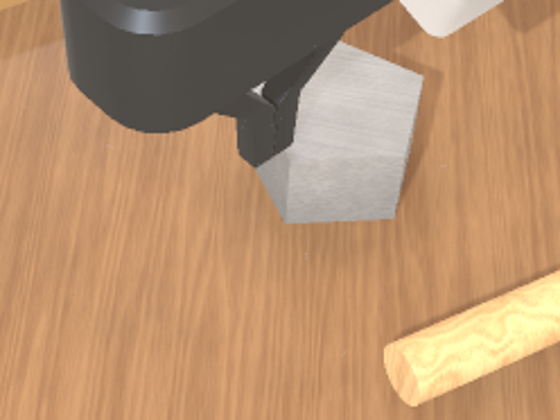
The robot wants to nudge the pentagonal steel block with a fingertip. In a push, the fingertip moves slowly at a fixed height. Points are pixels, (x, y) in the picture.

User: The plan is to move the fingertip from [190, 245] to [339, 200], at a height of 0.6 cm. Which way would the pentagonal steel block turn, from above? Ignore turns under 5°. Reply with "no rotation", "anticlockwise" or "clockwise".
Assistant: anticlockwise
